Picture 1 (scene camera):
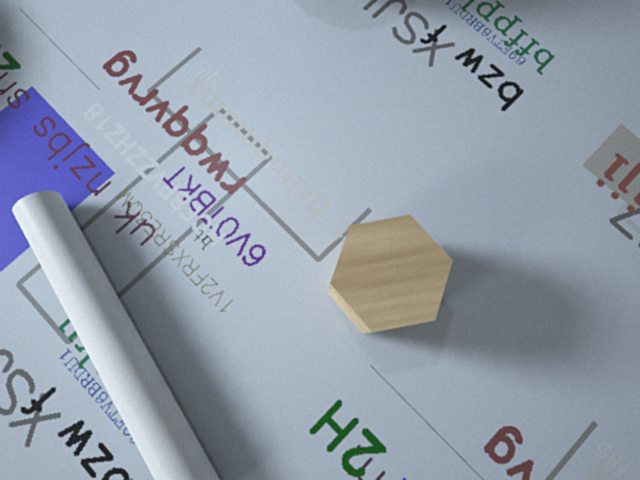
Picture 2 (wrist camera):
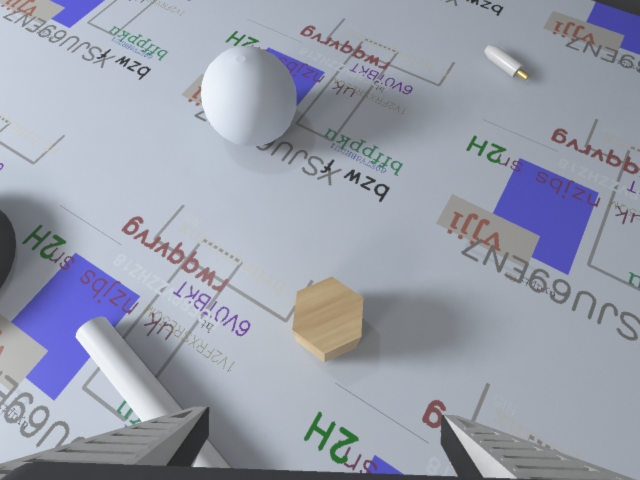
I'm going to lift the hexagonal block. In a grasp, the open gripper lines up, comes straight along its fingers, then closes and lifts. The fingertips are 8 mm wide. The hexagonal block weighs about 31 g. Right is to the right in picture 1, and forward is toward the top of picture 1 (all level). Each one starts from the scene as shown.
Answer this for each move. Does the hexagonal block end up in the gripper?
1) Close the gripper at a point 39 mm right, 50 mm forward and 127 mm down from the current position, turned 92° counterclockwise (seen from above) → No
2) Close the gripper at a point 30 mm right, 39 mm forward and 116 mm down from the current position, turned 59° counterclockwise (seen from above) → No
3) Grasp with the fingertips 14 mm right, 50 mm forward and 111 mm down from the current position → Yes
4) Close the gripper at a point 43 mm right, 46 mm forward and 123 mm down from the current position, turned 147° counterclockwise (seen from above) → No
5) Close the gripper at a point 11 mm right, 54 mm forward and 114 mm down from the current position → Yes
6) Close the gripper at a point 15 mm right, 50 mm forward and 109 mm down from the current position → Yes
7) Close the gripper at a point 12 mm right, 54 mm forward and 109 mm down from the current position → Yes
